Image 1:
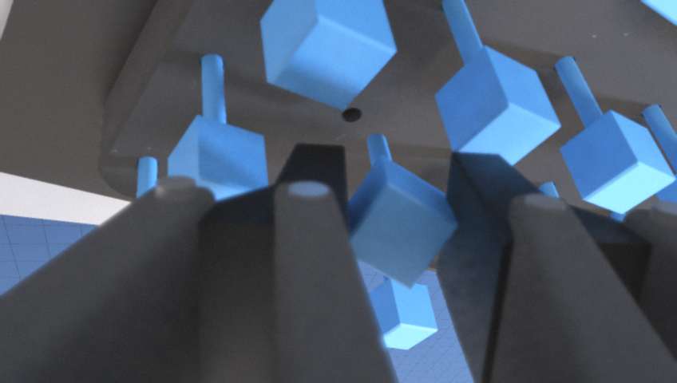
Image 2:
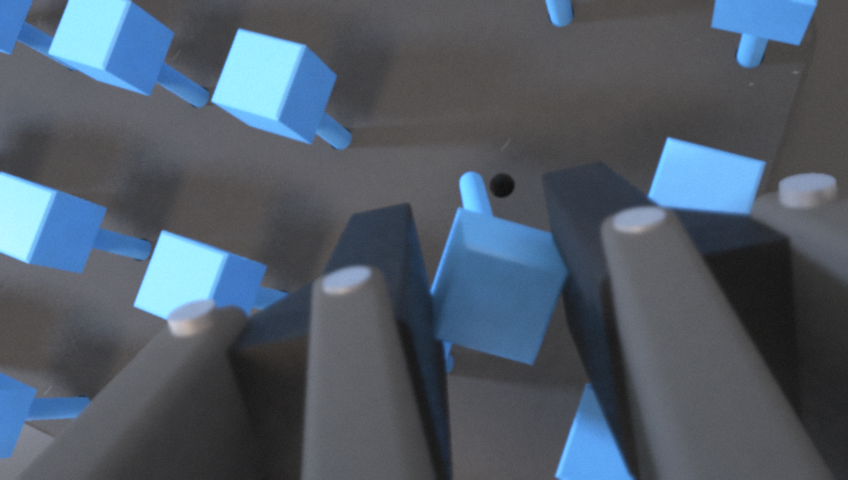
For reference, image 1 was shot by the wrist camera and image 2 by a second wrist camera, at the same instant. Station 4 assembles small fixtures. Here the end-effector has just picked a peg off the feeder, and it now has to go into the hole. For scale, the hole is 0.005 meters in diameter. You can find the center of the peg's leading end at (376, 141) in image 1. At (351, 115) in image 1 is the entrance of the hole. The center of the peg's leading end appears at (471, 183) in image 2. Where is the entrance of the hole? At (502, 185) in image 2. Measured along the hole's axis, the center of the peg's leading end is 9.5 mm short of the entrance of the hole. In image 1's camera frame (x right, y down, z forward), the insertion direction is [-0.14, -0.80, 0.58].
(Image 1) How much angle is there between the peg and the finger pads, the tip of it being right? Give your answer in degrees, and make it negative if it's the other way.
0

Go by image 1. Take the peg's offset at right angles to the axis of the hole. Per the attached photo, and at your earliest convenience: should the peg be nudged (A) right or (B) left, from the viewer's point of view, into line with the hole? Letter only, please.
B

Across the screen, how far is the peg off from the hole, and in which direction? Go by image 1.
4.3 mm to the right

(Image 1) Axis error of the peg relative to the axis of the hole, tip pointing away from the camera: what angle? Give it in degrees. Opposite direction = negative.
34

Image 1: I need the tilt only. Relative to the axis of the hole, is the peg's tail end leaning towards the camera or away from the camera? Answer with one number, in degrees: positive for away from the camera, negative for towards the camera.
-34
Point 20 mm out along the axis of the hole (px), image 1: (365, 181)
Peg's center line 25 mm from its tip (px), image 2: (482, 228)
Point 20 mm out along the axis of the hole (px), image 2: (481, 157)
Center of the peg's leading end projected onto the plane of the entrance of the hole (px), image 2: (482, 194)
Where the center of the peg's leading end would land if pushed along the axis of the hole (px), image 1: (369, 111)

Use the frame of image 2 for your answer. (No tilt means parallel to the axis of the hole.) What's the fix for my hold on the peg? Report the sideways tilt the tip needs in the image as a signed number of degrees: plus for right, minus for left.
14°

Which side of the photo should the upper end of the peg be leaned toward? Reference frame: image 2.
The left.
